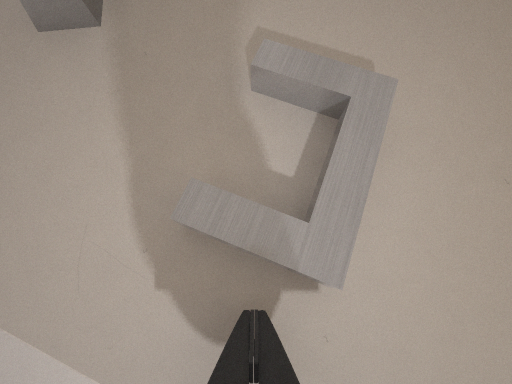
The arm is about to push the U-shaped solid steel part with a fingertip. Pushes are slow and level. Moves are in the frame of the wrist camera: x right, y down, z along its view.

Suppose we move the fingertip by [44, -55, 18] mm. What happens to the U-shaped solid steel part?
It slides, and turns counterclockwise by about 10° (seen from above).
